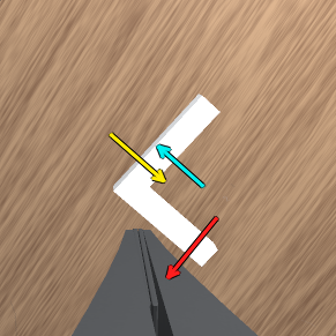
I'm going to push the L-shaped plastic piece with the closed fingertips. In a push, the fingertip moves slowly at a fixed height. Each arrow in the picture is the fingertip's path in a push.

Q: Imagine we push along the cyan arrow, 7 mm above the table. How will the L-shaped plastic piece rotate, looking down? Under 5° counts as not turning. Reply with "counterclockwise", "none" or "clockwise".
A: counterclockwise
